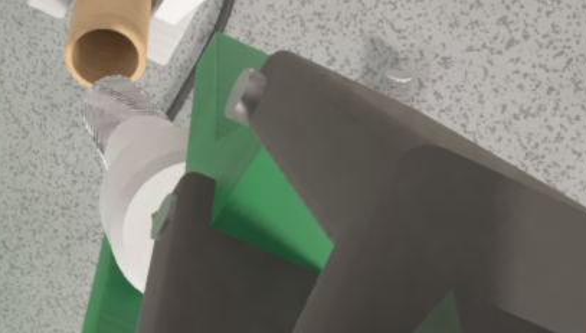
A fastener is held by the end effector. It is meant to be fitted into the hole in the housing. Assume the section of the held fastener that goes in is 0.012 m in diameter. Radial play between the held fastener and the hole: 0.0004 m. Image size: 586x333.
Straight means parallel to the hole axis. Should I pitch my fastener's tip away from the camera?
No.
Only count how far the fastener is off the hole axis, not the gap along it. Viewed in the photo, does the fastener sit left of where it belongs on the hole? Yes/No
No
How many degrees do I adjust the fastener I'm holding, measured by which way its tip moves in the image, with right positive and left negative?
9°
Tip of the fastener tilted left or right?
Left
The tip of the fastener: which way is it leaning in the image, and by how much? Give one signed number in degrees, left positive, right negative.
9°
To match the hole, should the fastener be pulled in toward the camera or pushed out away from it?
Pulled in
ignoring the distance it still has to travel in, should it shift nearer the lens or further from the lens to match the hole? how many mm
nearer the lens, 1 mm
